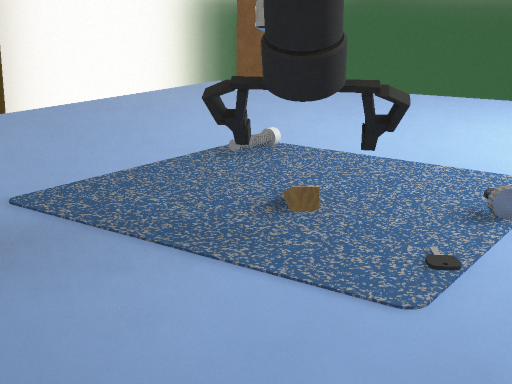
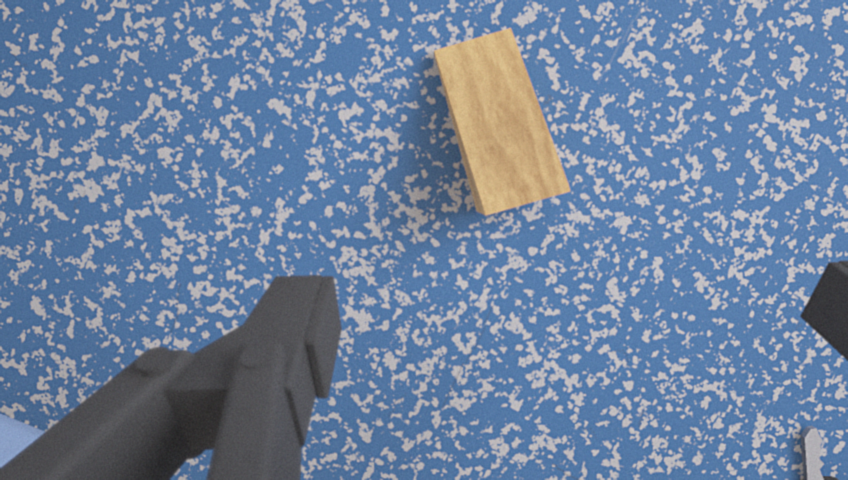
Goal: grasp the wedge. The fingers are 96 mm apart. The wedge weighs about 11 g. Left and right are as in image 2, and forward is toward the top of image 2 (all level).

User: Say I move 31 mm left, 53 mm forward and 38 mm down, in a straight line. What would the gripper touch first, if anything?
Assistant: Nothing

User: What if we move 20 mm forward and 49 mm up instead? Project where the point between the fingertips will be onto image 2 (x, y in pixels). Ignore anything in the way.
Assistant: (759, 210)
